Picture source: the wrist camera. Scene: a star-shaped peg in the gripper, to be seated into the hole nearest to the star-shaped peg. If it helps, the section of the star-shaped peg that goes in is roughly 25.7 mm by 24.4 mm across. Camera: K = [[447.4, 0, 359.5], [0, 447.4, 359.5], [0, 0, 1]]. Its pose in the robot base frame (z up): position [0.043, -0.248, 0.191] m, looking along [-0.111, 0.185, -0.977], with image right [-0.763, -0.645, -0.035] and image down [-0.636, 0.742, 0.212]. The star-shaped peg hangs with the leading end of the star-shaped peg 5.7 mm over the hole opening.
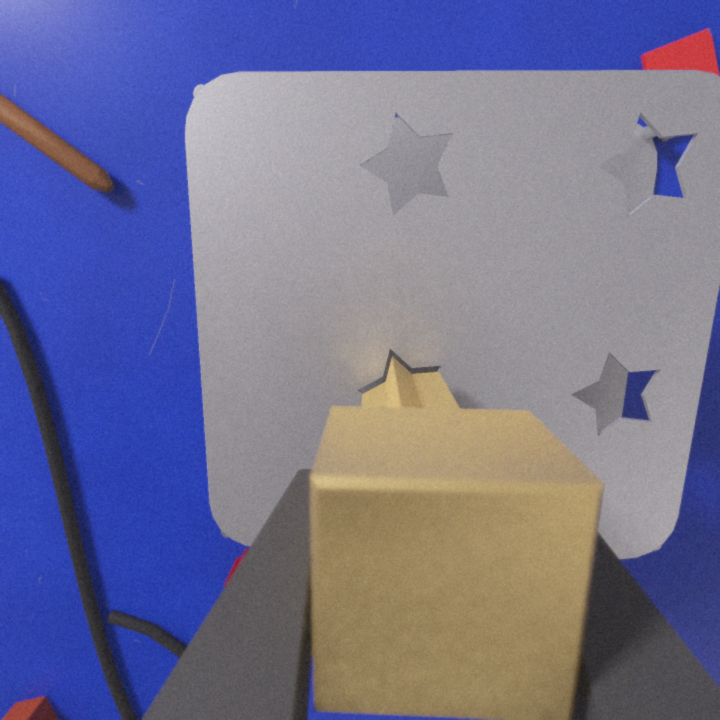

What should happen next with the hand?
It's lined up and straight, so push it straight in.
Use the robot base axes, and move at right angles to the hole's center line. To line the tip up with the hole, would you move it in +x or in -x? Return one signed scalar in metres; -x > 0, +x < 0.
0.000
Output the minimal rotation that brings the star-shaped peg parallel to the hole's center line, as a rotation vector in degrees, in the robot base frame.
[0, 0, 0]
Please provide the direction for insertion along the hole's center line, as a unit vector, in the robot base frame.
[0.00, 0.00, -1.00]
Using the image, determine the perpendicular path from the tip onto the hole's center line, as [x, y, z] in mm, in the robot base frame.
[-0.3, 0.3, 0.0]
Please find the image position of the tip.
(404, 394)
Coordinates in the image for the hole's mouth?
(403, 391)
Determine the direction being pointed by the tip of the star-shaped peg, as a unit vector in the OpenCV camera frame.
[0.04, -0.21, 0.98]
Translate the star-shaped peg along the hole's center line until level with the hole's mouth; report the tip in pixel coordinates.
(402, 390)
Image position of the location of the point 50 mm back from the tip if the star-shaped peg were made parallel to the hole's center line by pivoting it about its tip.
(418, 461)
